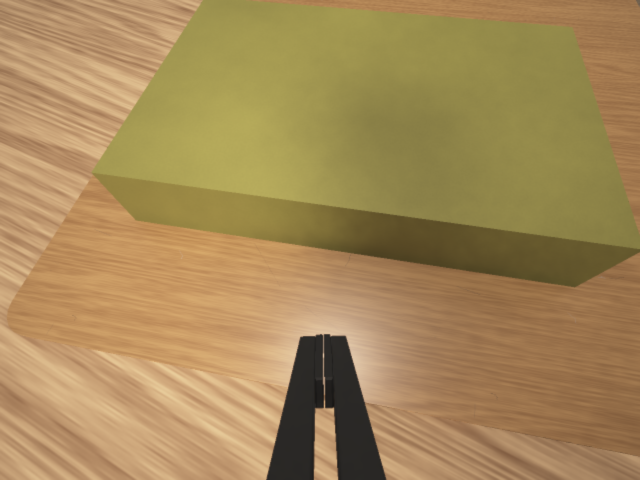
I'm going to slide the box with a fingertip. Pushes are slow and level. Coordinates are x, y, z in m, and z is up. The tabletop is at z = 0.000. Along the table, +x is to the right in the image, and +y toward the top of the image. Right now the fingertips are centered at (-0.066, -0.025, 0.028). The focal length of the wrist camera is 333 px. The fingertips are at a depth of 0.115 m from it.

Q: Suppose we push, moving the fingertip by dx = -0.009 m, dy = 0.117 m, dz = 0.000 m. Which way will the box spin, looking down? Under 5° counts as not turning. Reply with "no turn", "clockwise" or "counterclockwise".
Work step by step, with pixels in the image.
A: The push goes from (323, 346) to (305, 110).
In the image, it goes mostly up.
The center of mass is at (362, 120). Projected to the push's height, it's at (363, 106).
The push's line passes left of the center of mass.
Pushing up, left of the center of mass, turns it clockwise.
Answer: clockwise
